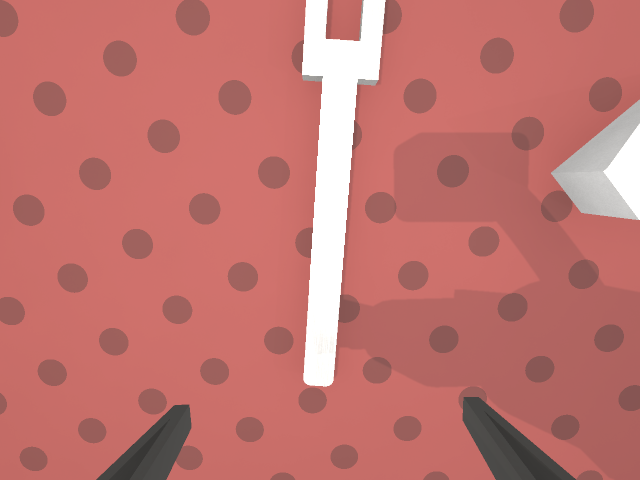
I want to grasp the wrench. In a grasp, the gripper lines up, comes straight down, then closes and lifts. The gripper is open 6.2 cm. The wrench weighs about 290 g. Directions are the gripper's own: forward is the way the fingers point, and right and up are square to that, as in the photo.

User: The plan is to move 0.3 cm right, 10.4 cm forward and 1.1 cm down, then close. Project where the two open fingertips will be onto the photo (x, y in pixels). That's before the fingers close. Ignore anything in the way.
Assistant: (270, 303) and (388, 300)

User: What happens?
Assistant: The fingers miss it, and close on air.

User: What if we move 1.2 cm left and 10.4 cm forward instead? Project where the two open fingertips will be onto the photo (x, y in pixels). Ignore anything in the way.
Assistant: (239, 284) and (359, 281)
